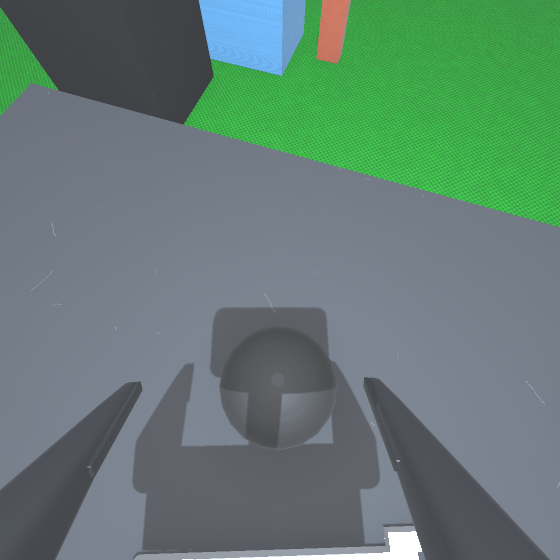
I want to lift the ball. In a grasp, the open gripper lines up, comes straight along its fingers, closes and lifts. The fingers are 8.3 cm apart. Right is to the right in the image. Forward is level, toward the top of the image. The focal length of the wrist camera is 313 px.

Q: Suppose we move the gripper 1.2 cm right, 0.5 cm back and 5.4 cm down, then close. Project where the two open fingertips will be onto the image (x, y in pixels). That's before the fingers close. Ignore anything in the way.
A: [204, 401] and [360, 398]

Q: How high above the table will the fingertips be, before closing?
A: 3.5 cm

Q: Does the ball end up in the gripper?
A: Yes

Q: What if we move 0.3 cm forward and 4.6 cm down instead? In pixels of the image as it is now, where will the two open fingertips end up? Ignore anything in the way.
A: [179, 384] and [340, 381]

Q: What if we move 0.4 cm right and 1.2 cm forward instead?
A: [156, 353] and [369, 349]
